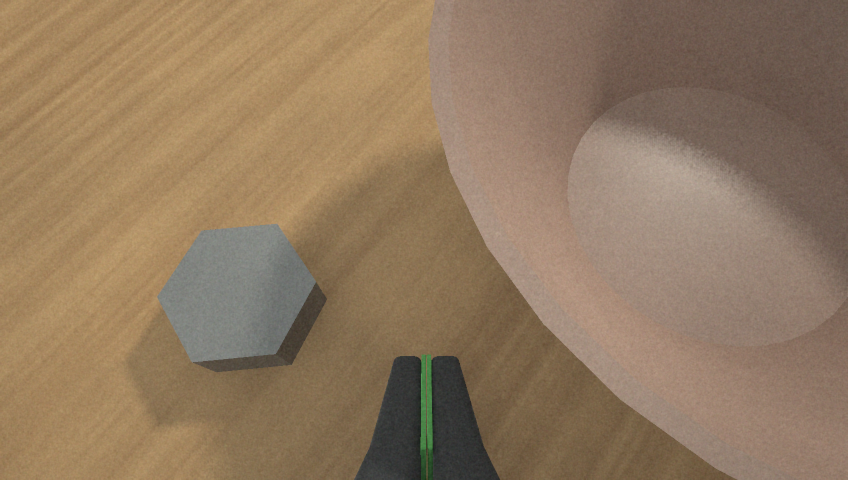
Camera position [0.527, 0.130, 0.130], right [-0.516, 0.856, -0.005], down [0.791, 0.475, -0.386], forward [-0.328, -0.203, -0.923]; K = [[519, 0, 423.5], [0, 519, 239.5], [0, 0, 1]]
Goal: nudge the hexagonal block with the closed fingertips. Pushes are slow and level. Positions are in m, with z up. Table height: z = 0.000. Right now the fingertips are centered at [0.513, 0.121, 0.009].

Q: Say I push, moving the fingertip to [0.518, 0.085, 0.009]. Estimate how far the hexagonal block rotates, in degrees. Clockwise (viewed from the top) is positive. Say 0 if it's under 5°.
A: 0
